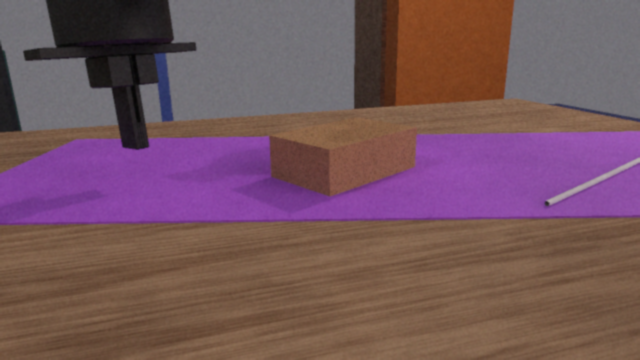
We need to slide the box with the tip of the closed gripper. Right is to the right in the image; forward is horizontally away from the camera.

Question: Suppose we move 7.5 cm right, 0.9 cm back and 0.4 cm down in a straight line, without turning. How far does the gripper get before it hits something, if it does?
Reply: All the way
